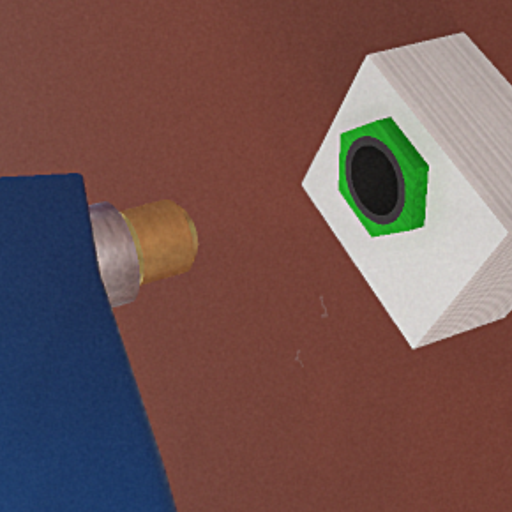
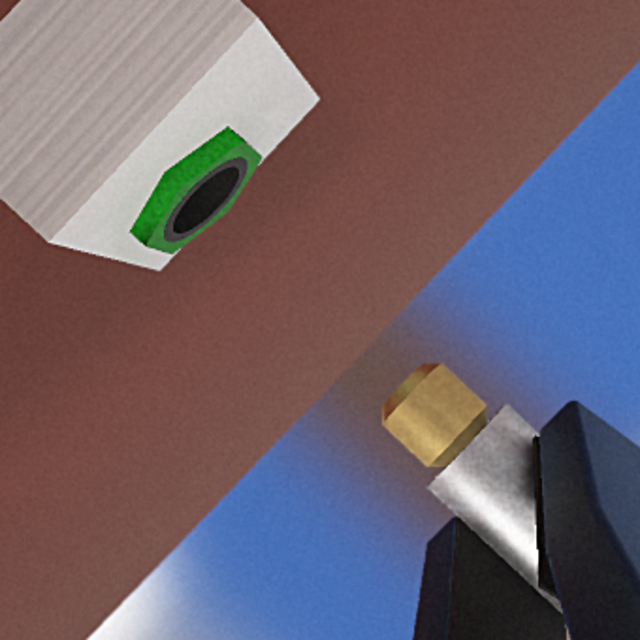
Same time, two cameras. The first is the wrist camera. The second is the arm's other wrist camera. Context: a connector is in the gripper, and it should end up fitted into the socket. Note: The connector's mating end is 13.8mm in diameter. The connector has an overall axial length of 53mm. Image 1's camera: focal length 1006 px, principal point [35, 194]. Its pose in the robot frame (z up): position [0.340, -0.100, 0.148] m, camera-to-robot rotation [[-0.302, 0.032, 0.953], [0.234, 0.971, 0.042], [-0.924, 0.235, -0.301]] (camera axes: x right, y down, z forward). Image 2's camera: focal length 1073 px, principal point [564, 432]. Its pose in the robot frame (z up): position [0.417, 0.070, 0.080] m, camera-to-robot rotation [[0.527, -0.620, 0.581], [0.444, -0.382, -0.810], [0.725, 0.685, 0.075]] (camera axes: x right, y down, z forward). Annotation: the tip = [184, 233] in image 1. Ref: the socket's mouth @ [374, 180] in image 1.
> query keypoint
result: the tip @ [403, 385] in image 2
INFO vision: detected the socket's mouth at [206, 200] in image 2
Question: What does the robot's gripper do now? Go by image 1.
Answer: It's lined up and straight, so slide it straight in.
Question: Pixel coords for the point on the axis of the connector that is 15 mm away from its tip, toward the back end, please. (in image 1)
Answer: [111, 253]
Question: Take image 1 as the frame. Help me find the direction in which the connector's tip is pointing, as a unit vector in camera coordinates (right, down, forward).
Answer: [0.93, -0.23, 0.30]
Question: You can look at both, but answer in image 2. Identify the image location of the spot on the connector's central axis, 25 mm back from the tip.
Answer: [516, 491]
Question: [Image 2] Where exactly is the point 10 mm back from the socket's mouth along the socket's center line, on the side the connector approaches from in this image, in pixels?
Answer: [253, 244]
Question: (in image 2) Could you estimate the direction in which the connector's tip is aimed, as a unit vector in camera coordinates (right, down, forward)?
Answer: [-0.72, -0.69, -0.08]
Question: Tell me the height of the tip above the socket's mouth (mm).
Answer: 42.2 mm
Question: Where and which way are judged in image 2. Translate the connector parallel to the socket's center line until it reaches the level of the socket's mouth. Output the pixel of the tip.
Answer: [206, 200]
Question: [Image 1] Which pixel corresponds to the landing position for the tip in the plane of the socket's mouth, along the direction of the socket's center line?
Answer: [374, 180]
